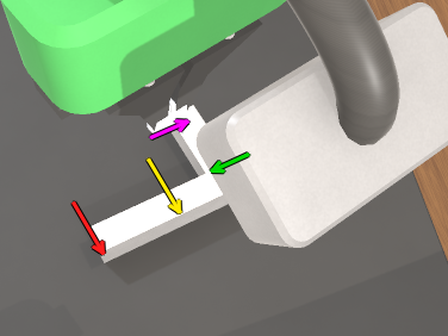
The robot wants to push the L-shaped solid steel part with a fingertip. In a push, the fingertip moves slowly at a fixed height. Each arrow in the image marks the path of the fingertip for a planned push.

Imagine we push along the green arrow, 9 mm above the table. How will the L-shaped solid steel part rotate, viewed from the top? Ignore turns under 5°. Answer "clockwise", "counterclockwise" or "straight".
straight
